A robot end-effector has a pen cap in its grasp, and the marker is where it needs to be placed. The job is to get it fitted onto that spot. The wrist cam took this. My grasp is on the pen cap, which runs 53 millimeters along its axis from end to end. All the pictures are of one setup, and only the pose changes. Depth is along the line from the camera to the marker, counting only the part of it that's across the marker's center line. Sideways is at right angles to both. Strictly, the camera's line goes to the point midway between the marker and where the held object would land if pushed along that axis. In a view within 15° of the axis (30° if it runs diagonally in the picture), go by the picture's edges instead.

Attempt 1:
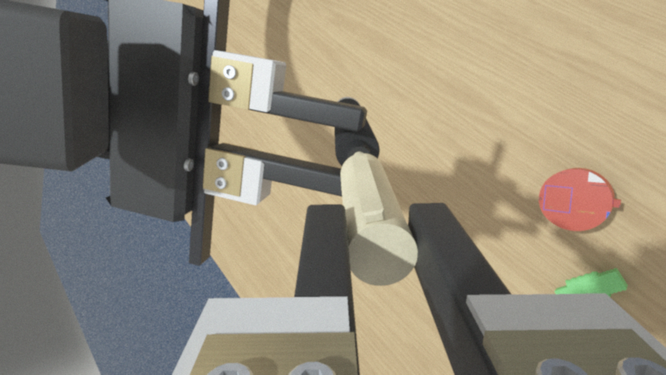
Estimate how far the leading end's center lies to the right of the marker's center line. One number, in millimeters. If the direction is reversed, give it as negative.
0
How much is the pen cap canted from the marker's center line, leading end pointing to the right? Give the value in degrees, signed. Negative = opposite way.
0
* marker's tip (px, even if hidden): [360, 163]
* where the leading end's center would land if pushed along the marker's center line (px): [359, 163]

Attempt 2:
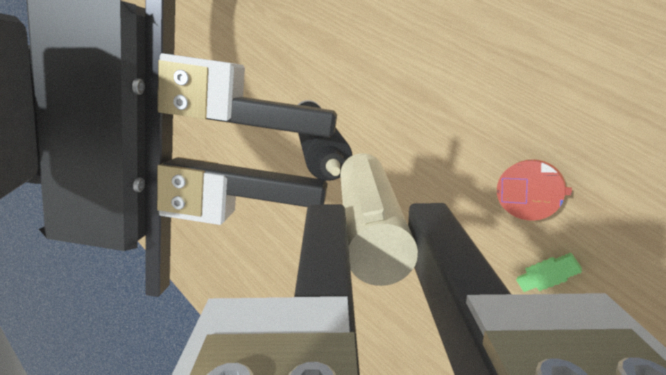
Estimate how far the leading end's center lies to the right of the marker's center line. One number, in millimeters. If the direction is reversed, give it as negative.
7
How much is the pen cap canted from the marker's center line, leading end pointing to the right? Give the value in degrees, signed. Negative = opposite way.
7
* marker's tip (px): [335, 171]
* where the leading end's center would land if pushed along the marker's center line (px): [361, 172]

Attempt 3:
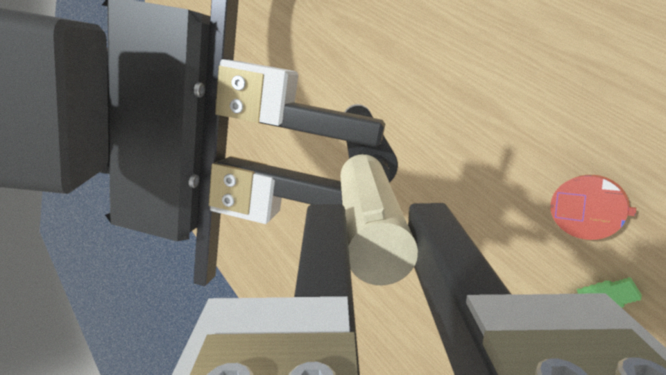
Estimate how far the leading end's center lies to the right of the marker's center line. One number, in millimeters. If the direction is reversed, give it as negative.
-5
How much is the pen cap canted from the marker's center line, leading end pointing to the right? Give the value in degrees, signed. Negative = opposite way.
0
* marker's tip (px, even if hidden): [379, 181]
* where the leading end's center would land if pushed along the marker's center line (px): [362, 175]

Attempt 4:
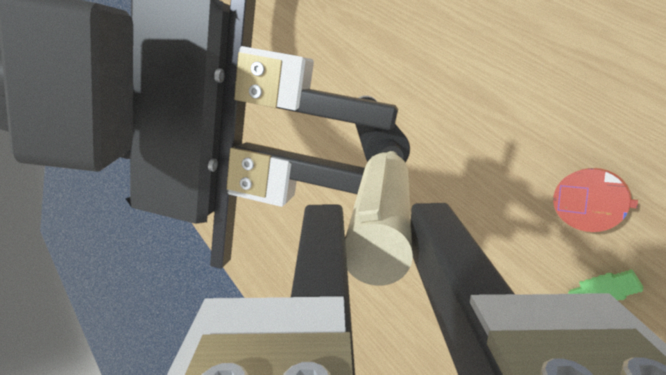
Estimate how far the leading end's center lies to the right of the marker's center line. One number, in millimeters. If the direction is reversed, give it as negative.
-4
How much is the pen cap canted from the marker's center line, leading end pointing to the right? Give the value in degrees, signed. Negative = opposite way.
9
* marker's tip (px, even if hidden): [394, 162]
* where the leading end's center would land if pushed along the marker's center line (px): [383, 166]

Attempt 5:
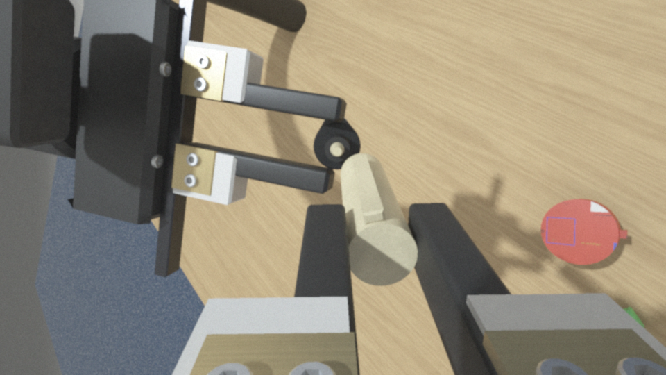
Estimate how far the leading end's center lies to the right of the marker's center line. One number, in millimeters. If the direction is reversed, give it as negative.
8
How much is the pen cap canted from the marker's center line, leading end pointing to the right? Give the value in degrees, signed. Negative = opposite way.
0
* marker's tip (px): [337, 151]
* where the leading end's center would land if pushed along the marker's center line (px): [361, 172]

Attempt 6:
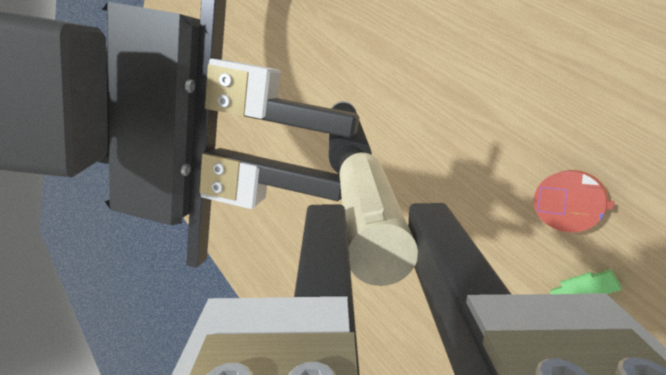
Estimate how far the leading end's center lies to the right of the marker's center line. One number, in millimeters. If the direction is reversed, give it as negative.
3
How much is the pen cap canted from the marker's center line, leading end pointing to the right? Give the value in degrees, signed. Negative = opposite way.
0
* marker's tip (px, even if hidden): [352, 168]
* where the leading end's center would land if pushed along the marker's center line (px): [358, 160]

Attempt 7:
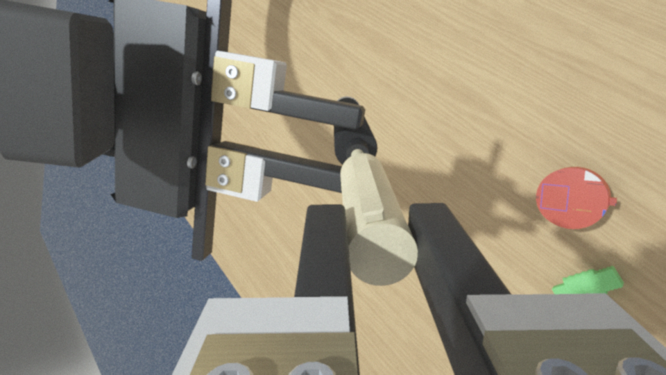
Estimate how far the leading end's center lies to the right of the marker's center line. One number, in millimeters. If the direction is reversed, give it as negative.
0
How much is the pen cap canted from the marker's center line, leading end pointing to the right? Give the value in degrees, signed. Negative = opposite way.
0
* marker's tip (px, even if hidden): [358, 160]
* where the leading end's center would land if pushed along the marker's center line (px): [358, 160]
